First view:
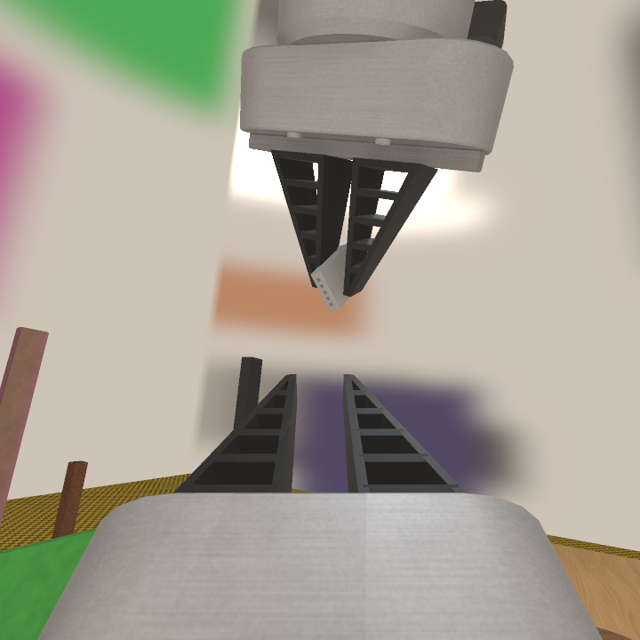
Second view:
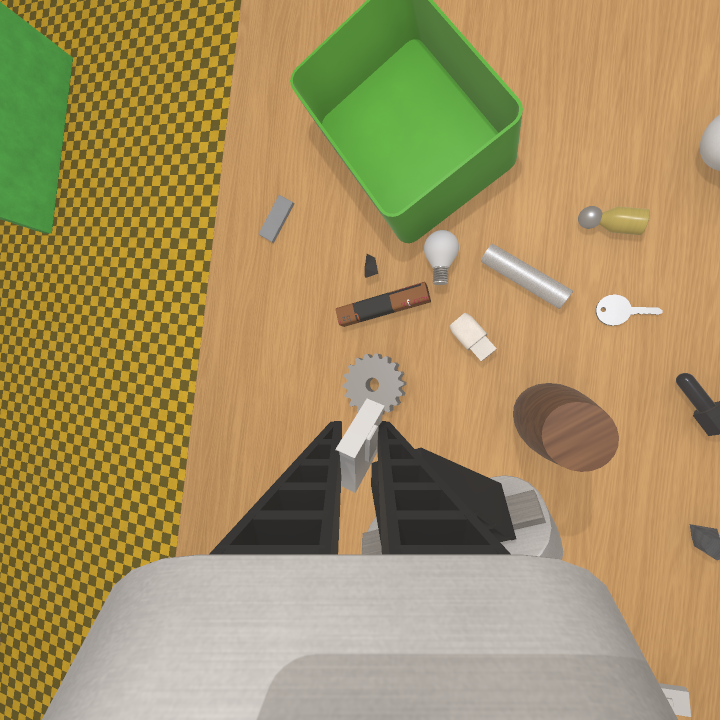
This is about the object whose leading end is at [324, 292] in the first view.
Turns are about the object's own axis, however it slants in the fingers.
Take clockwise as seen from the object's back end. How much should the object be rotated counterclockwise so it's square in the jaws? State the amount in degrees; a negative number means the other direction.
27

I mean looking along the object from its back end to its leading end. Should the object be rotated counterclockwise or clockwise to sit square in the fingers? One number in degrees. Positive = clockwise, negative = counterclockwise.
-27

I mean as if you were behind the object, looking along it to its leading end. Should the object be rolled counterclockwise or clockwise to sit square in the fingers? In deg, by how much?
counterclockwise, 27 degrees

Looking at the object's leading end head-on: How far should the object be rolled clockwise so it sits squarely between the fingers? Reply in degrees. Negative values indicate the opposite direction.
27
